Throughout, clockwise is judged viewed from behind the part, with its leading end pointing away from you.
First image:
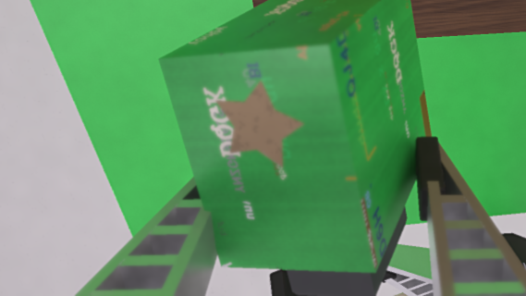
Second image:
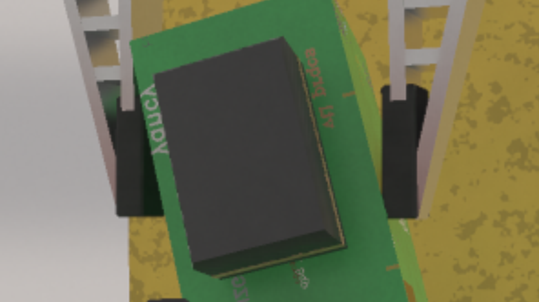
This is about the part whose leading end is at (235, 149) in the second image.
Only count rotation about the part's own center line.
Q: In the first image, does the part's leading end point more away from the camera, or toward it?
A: away
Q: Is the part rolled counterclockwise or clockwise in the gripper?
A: clockwise
